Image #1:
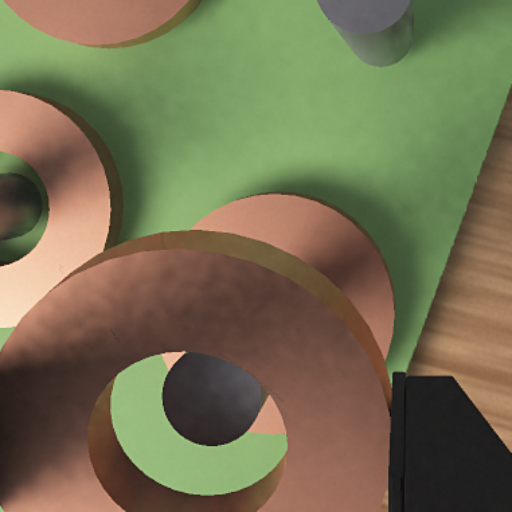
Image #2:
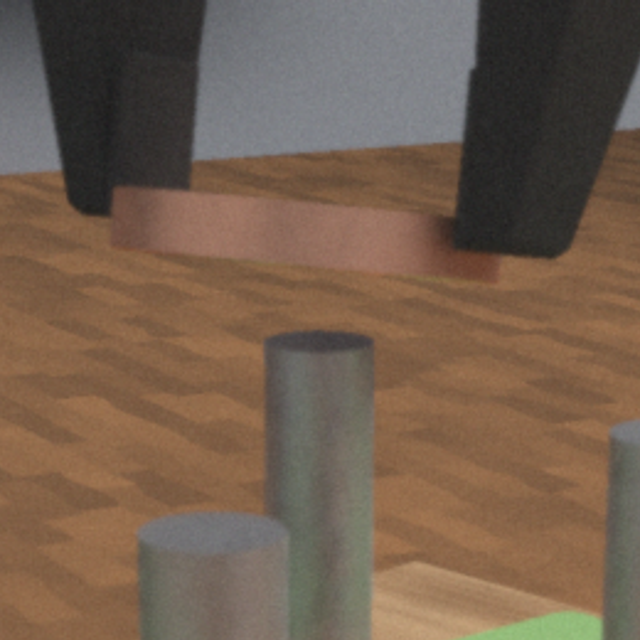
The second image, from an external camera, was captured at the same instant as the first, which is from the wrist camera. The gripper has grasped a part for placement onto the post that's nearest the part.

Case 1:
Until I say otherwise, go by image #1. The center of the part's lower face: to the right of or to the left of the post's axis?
right
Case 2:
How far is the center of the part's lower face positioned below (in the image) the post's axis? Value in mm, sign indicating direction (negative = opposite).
-1.1
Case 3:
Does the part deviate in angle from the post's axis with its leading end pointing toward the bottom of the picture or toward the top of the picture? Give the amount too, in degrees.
up, 10.7°
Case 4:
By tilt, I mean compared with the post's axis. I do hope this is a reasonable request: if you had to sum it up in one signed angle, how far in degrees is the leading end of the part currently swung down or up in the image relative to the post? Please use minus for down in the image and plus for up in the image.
+10.7°
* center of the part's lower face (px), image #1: (203, 411)
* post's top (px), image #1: (211, 396)
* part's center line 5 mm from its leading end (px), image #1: (192, 434)
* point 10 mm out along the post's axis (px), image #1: (190, 424)
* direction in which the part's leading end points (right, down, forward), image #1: [0.00, -0.18, 0.98]
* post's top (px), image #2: (319, 341)
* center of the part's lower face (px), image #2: (304, 266)
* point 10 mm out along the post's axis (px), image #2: (318, 256)
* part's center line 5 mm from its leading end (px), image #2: (308, 222)
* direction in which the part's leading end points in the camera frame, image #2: [-0.09, 0.98, 0.17]
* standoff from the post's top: 8.9 mm
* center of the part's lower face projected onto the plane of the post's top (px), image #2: (304, 341)
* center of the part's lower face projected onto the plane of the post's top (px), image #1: (221, 387)
